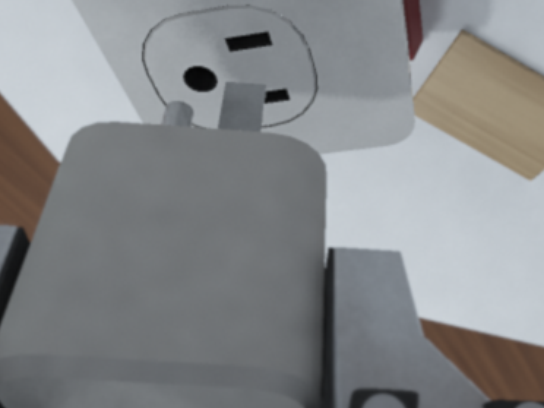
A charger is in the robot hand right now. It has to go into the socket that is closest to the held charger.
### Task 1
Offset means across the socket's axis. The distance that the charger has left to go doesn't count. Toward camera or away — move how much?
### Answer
1.4 mm away from the camera.
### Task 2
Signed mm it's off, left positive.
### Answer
1.6 mm
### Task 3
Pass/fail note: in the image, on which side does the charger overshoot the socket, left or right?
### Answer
Left
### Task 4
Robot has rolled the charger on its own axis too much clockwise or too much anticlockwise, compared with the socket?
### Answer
clockwise
